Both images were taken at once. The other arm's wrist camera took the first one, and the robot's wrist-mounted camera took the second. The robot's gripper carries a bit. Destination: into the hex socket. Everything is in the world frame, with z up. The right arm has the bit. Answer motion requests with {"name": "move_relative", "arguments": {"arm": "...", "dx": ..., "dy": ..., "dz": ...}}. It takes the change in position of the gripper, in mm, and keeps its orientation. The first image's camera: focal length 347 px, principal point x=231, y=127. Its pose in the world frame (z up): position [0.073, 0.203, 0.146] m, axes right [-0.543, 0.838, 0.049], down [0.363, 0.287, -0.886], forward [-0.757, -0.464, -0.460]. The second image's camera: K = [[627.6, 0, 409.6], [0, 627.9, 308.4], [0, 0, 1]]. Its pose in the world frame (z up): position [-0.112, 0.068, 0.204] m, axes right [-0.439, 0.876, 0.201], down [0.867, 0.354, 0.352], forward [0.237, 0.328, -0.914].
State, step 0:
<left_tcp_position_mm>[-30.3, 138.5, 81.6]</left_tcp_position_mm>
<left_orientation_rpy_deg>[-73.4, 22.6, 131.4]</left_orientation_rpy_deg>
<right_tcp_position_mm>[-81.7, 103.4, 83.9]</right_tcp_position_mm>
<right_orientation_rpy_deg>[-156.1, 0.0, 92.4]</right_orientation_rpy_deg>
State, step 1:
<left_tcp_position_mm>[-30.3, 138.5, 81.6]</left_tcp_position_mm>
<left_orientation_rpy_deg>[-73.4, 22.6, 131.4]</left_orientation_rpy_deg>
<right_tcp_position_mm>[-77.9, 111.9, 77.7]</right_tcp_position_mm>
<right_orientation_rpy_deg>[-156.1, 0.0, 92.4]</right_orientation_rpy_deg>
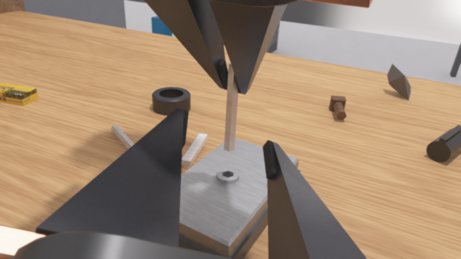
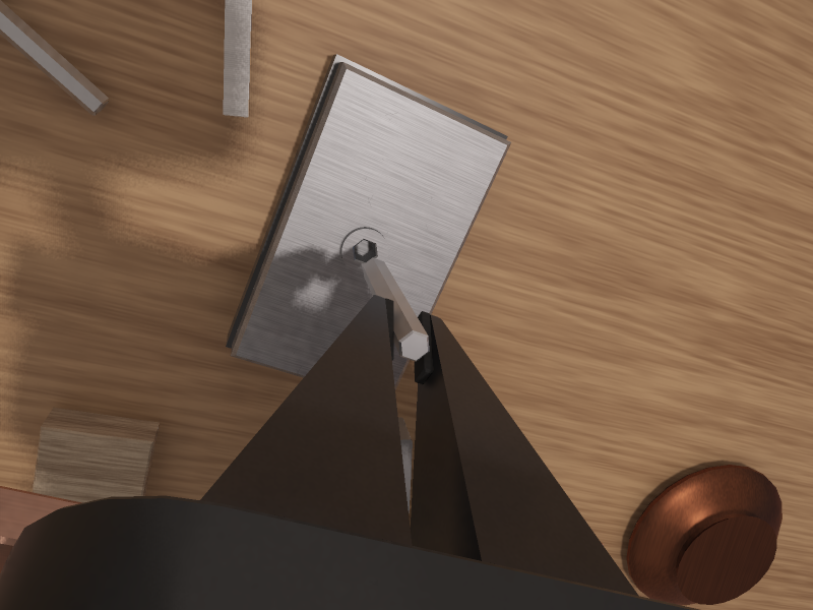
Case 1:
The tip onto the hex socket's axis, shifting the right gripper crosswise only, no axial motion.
{"name": "move_relative", "arguments": {"arm": "right", "dx": 0.0, "dy": 0.0, "dz": 0.0}}
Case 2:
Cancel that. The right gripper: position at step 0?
[-81.7, 103.4, 83.9]
